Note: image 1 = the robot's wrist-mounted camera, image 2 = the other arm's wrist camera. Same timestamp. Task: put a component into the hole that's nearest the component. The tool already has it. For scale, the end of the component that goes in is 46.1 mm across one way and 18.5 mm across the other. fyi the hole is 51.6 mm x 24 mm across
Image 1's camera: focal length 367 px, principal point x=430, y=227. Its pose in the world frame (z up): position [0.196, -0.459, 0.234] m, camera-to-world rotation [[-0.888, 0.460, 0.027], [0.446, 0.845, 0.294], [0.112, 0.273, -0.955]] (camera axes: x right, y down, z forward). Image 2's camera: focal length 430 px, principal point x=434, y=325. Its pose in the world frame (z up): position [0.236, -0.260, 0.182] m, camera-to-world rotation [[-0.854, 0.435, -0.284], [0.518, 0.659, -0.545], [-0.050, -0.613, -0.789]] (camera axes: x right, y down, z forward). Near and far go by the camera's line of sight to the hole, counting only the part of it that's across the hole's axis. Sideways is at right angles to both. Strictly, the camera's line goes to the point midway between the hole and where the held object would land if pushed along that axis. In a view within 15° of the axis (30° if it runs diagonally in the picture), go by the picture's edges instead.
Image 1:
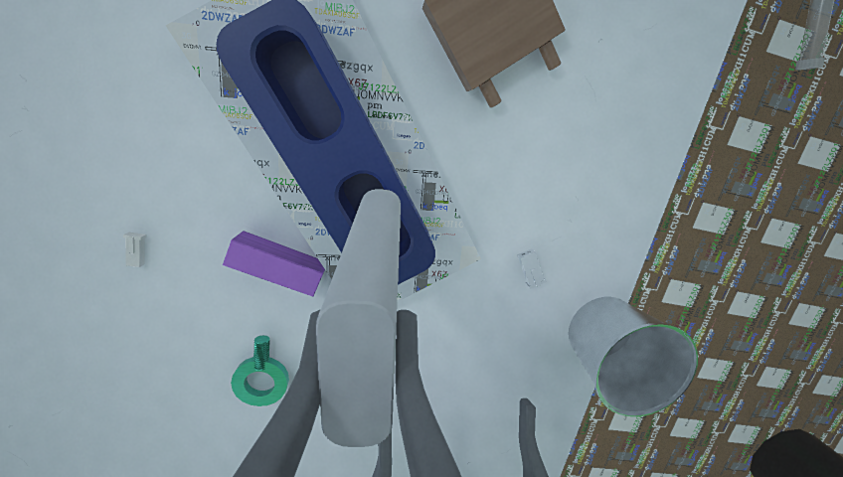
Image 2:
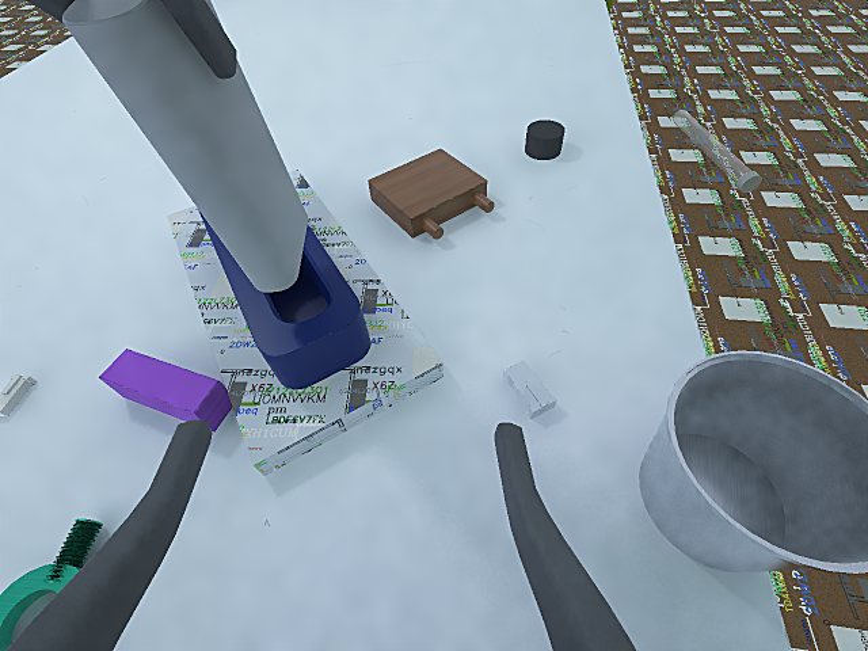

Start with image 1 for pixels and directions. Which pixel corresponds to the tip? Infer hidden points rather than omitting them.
x=380, y=234
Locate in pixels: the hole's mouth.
x=375, y=219
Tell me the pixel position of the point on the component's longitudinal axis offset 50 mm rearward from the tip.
x=371, y=287
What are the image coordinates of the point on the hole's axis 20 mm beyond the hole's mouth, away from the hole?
x=374, y=230
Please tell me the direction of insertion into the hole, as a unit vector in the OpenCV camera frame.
[-0.11, -0.27, 0.96]
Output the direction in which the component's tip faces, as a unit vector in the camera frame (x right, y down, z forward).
[-0.06, -0.36, 0.93]
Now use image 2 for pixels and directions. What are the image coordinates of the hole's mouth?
x=291, y=279
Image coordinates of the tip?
x=282, y=249
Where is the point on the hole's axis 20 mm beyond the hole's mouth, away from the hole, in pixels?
x=276, y=246
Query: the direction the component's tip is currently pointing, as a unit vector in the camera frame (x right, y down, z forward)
[0.09, 0.53, 0.84]
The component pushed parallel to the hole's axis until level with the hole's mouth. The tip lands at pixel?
x=297, y=282
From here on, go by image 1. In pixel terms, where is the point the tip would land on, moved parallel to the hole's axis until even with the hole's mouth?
x=381, y=223
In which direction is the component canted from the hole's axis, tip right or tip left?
right
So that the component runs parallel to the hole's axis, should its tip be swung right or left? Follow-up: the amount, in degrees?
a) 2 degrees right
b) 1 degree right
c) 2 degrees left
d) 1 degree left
c
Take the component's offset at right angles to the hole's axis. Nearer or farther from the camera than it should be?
farther
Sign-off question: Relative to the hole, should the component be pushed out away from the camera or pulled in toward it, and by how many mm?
In toward the camera, 2 mm
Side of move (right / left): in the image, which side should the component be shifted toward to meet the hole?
Left
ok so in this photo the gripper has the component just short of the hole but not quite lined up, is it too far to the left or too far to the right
too far to the right
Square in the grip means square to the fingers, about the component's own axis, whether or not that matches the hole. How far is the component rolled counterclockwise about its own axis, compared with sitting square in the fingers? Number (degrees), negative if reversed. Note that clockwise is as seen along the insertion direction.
0
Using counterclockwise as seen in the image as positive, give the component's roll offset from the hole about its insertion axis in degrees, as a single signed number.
-30
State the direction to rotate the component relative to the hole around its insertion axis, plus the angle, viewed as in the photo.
counterclockwise, 30°
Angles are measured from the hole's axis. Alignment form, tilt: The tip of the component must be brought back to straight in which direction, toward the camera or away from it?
The tip must be brought back 6° away from the camera.
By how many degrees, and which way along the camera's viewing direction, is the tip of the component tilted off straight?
6° toward the camera
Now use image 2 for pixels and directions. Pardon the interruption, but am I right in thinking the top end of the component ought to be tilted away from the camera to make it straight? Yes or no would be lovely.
Yes
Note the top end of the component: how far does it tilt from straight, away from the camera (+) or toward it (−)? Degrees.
-4°
